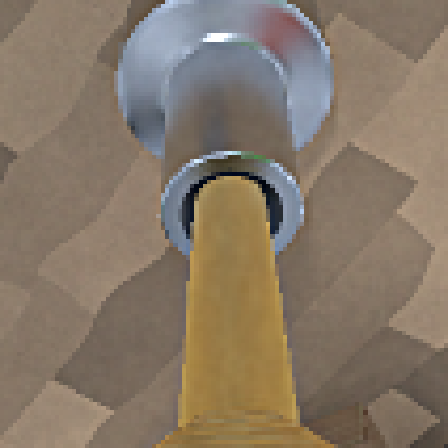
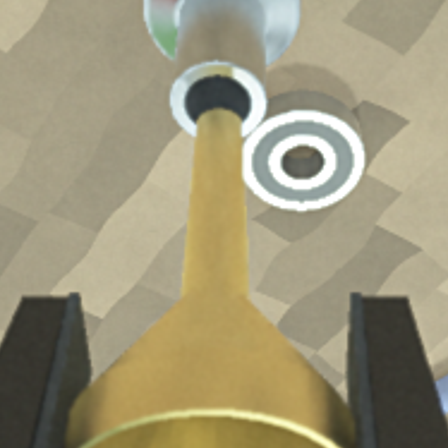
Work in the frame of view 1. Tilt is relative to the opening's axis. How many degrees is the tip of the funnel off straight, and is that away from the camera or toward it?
4°, away from the camera

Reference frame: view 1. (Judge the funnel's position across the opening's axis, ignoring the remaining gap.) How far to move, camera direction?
3.3 mm away from the camera.

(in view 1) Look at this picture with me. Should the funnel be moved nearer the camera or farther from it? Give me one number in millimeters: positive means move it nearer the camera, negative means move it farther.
-3.3 mm
